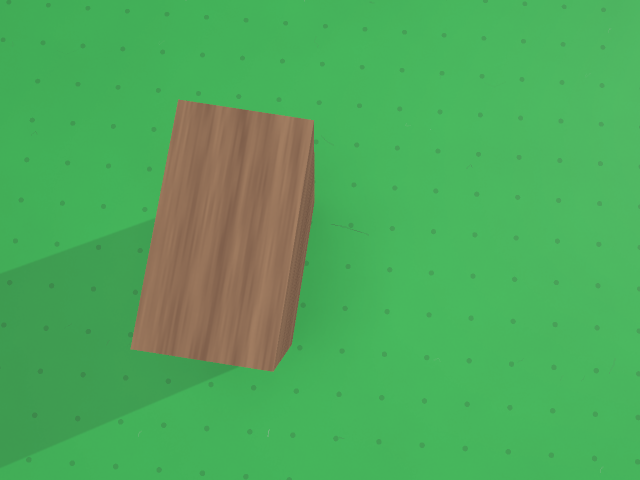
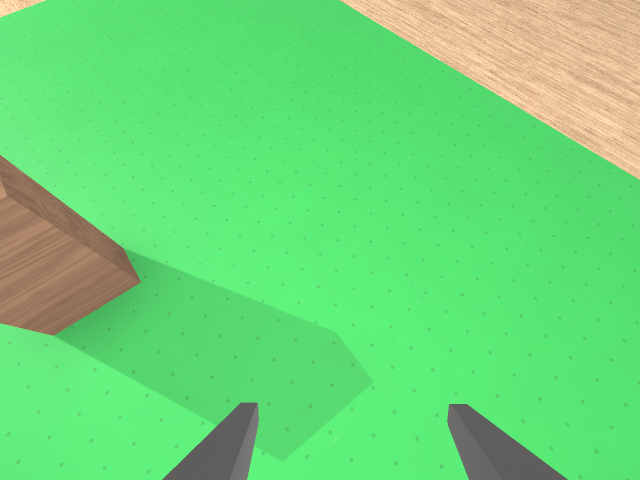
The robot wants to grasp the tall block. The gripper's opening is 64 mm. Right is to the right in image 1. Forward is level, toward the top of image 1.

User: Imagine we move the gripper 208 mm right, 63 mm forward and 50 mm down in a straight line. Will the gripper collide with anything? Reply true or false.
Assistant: true
